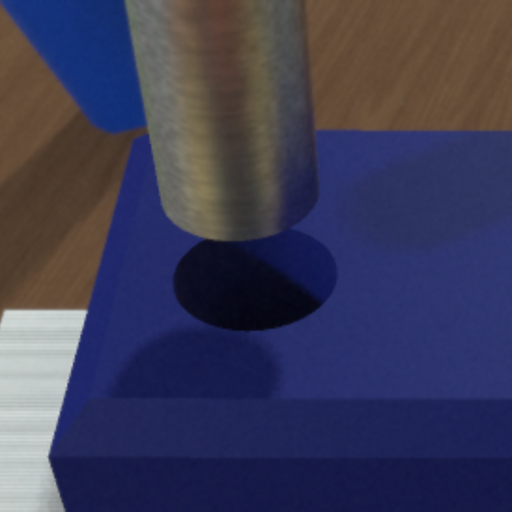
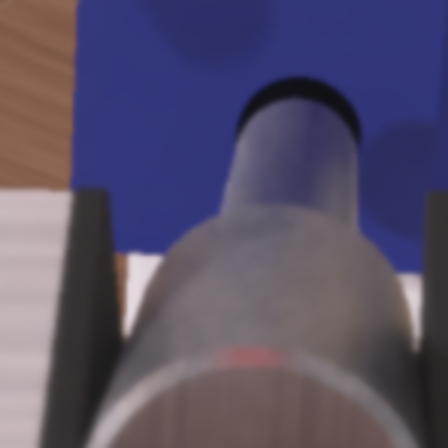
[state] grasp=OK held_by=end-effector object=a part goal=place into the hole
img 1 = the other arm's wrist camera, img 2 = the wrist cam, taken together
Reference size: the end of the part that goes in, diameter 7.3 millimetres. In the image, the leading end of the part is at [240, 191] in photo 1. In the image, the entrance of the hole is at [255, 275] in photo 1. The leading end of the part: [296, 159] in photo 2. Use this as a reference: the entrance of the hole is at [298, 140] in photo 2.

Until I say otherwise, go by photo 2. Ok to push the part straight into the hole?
Yes. It's lined up and straight, so guide it straight in.
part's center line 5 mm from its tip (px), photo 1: [228, 96]
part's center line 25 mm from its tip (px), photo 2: [284, 262]
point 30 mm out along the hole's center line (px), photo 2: [285, 258]
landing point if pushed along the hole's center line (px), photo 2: [298, 143]
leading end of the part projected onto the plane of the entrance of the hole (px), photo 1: [251, 275]
